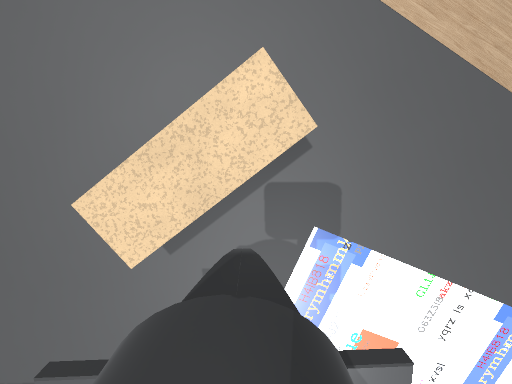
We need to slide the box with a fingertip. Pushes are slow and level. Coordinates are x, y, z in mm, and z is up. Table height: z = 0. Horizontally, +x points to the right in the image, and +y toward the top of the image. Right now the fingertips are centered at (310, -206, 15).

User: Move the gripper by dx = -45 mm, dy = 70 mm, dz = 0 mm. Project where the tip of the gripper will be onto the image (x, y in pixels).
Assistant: (175, 157)

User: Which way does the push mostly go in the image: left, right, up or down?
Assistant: up

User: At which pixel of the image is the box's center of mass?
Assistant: (200, 164)

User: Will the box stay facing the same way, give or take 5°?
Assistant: No
